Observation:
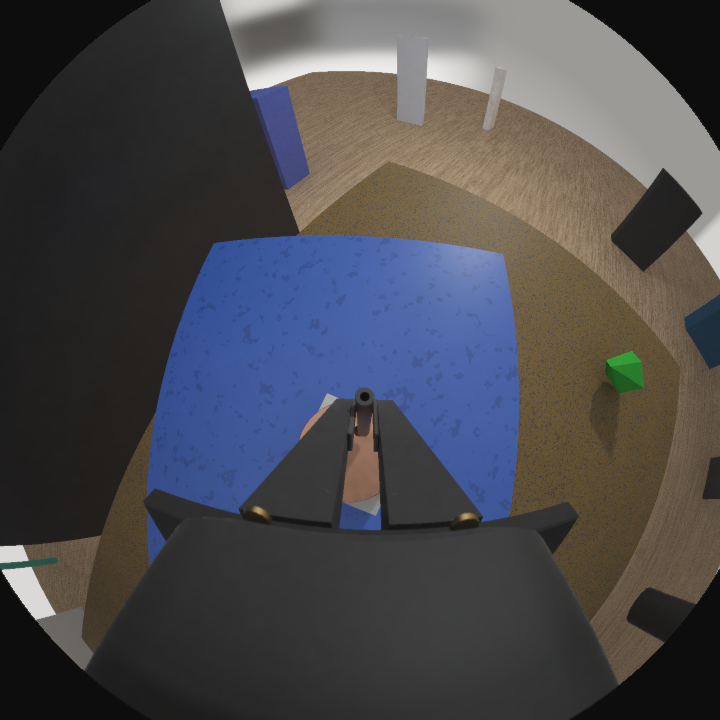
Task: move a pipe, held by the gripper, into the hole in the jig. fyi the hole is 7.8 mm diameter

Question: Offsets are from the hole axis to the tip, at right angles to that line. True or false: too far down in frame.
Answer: True

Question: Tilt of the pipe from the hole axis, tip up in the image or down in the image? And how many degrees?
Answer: 0.3° down

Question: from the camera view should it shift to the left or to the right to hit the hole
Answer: to the left

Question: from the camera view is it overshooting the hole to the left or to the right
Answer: to the right
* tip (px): (363, 431)
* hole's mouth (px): (359, 430)
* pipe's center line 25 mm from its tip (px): (364, 422)
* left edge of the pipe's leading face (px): (357, 431)
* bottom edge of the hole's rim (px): (359, 436)
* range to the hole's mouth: 17.3 cm

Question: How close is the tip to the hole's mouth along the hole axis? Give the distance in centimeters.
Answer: Hard to tell from nearly end-on: probably 0.60 to 2.50 cm. A look from the side would settle it.
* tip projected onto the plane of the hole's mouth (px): (363, 433)
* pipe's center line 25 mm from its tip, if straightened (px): (364, 422)
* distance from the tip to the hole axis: 0.32 cm
